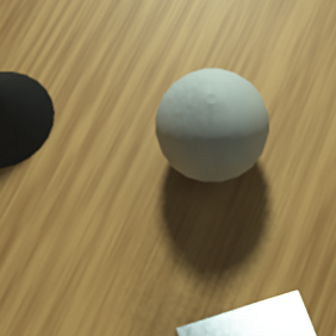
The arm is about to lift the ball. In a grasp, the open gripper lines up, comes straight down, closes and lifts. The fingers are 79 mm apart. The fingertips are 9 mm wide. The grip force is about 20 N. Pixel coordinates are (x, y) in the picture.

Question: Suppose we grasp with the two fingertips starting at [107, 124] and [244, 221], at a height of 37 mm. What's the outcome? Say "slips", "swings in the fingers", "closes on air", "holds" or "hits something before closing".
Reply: closes on air
